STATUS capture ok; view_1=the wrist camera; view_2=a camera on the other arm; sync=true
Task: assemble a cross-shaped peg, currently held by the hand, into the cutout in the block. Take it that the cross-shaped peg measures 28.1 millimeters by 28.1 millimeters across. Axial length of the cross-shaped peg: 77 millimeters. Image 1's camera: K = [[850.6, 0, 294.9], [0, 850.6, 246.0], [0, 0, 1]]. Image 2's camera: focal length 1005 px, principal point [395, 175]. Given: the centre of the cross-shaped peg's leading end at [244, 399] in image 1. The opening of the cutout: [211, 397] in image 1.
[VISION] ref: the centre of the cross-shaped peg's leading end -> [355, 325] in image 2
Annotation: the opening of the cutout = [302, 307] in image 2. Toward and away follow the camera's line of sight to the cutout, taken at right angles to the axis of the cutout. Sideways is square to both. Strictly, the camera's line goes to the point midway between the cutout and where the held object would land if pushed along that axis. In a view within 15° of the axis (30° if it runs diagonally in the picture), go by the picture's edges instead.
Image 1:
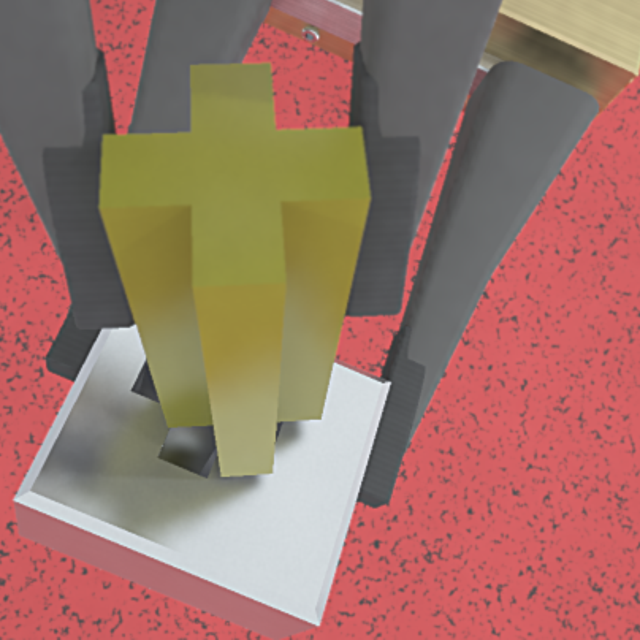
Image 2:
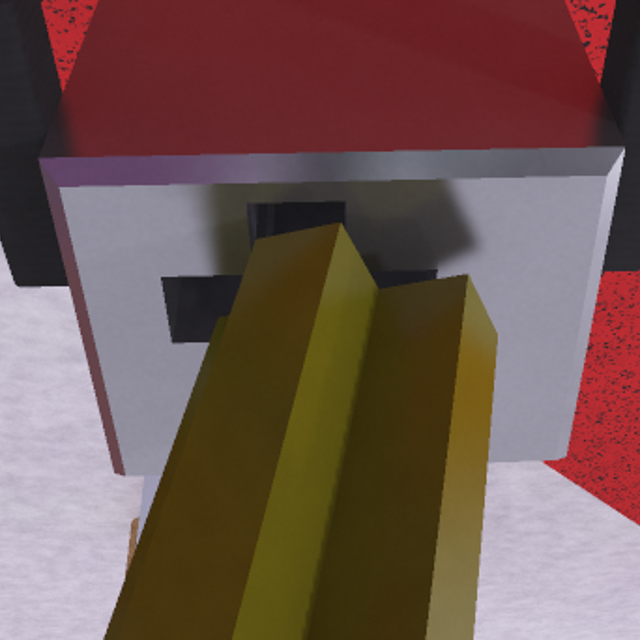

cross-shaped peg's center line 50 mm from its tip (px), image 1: [239, 280]
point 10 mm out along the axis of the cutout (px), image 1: [220, 380]
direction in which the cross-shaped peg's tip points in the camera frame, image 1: [-0.04, 0.48, 0.88]
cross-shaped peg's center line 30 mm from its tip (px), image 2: [293, 606]
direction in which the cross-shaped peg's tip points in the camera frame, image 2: [0.14, -0.65, 0.75]
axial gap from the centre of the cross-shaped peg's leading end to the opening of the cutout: 3.8 mm
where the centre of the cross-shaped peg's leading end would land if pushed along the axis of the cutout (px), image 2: [354, 300]
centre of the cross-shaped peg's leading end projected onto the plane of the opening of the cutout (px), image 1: [240, 405]
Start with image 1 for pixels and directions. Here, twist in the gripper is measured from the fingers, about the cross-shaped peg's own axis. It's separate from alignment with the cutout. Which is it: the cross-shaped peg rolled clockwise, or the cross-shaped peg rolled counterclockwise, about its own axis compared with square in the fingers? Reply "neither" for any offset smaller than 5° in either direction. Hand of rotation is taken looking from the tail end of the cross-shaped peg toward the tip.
neither
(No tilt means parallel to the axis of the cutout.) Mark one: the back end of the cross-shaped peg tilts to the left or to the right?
left
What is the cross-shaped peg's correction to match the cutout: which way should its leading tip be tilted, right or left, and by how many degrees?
Left, 10.6 degrees
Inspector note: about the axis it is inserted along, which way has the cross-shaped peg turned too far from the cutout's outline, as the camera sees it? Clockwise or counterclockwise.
counterclockwise
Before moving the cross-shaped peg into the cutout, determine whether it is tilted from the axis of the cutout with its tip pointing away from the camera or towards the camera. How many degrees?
away, 5.6°
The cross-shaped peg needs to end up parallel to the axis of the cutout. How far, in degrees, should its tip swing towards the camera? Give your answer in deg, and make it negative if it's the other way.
5.6
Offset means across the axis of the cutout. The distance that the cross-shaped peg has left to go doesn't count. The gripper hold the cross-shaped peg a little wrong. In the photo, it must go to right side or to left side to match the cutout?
Left side
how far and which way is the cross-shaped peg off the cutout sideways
5.5 mm right
